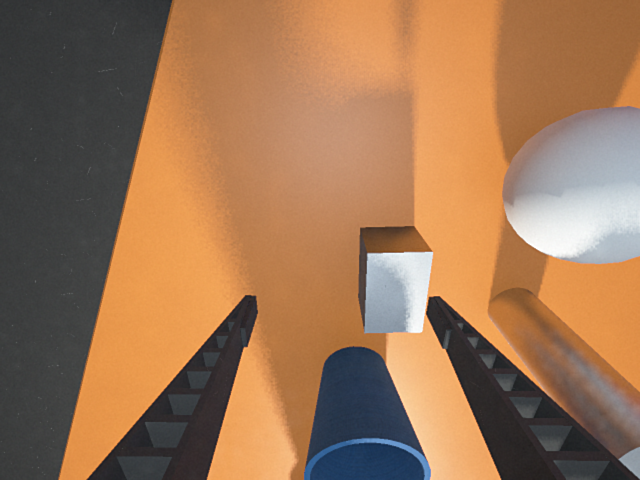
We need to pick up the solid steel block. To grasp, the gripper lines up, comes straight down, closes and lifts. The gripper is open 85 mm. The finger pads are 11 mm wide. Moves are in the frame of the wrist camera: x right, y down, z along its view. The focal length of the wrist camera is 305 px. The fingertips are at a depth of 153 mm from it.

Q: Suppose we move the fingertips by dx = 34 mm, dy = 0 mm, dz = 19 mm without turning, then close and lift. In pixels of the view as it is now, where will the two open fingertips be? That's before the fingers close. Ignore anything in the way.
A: (324, 298) and (476, 298)

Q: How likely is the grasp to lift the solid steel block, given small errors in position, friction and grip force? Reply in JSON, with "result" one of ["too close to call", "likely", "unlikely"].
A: {"result": "too close to call"}
